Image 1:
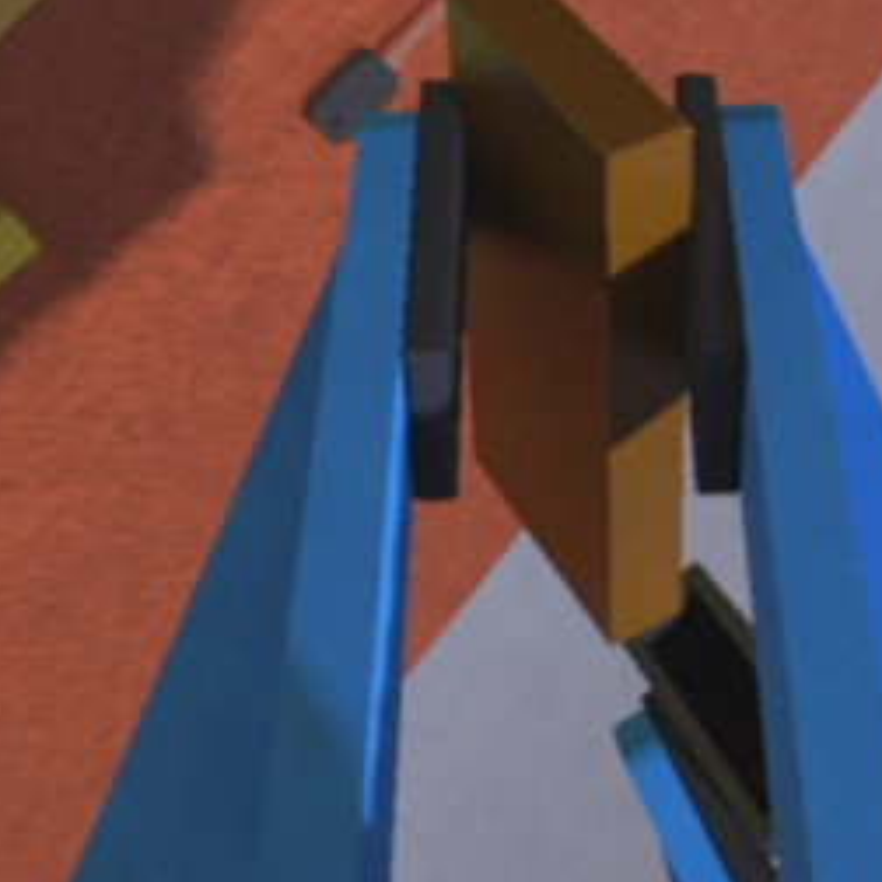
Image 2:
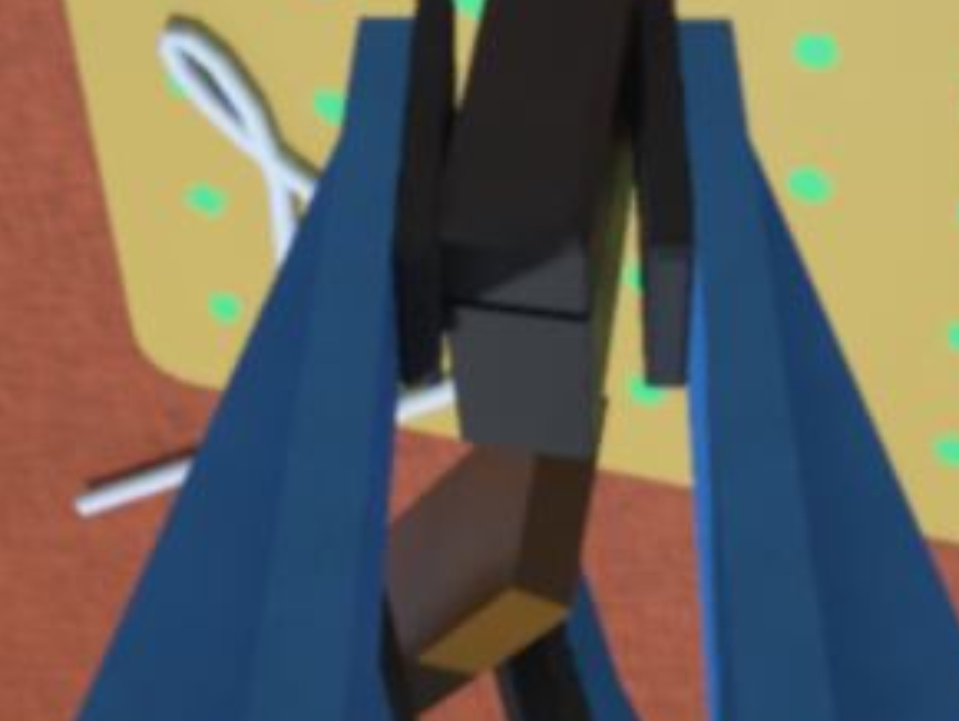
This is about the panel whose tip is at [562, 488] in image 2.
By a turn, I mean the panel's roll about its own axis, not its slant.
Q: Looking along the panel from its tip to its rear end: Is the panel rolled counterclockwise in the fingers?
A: no
